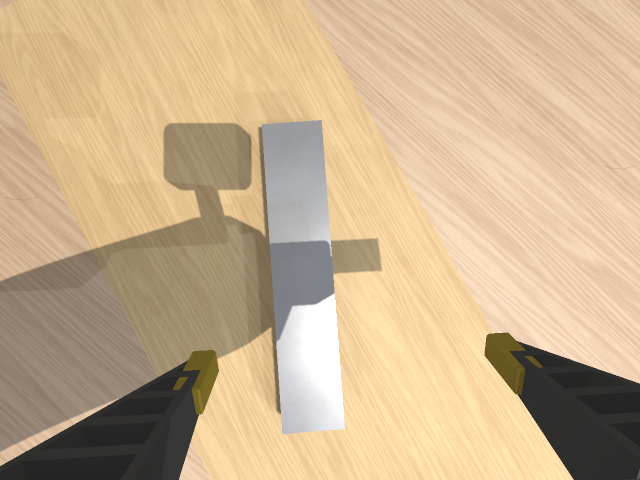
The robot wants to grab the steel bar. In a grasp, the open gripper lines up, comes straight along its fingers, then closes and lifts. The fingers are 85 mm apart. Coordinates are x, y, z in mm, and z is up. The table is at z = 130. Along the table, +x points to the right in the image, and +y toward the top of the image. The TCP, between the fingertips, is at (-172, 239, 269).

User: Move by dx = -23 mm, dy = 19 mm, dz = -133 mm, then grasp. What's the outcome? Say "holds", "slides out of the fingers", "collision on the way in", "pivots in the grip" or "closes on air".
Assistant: holds
